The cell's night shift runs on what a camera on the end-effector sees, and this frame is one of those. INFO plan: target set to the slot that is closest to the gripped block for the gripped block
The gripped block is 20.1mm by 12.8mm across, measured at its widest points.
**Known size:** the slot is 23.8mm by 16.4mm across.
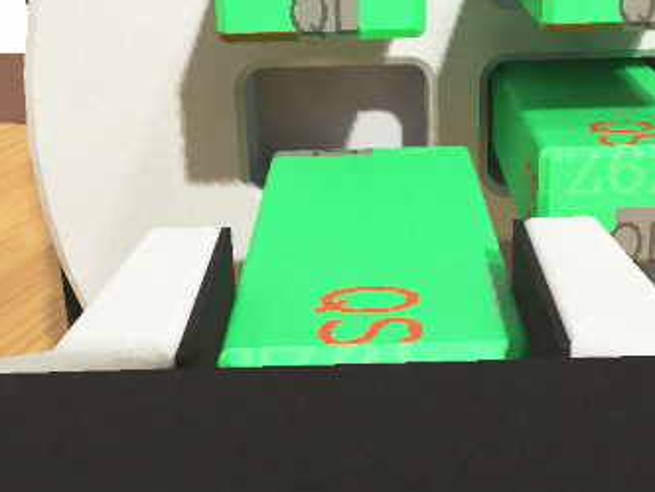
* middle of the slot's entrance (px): (337, 131)
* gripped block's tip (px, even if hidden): (372, 206)
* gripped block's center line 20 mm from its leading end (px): (373, 268)
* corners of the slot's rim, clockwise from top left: (241, 70), (428, 64), (430, 190), (250, 196)
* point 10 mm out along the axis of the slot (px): (336, 150)
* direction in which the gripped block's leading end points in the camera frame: [-0.01, -0.39, 0.92]
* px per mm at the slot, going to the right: 7.7
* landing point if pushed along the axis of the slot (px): (371, 130)
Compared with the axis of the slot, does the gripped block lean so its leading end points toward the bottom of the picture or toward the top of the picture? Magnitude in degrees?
0°
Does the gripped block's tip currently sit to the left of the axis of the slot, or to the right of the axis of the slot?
right
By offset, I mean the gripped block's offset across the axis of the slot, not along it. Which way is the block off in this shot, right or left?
It's off to the right.
